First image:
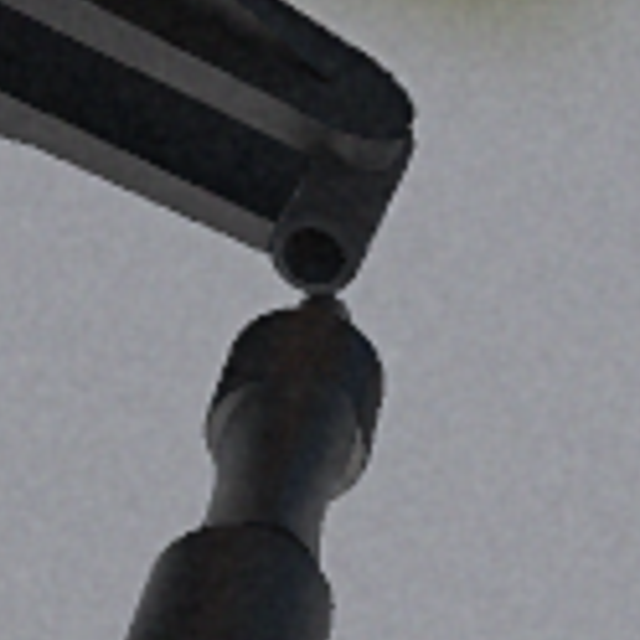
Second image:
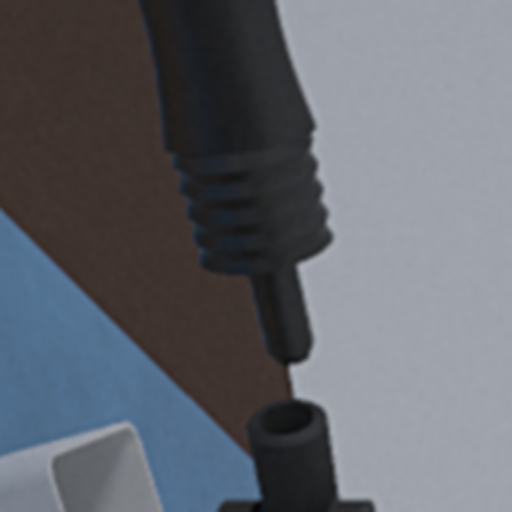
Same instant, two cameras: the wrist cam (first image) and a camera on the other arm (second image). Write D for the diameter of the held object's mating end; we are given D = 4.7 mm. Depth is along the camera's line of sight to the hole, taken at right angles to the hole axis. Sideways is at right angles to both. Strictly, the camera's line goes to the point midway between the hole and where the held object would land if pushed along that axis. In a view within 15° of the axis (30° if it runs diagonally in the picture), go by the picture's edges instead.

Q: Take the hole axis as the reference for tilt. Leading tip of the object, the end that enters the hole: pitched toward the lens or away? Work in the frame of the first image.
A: Away
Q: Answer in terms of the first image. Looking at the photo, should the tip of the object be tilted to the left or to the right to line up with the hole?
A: To the right.
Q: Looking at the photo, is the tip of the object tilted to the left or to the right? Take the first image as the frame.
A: To the left.
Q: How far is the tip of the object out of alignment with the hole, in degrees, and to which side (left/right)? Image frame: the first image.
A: 4 degrees, left
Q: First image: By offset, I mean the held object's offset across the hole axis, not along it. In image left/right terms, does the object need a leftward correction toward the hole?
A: Yes
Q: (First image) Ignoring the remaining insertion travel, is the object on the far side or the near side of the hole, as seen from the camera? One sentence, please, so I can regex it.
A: It is on the far side.
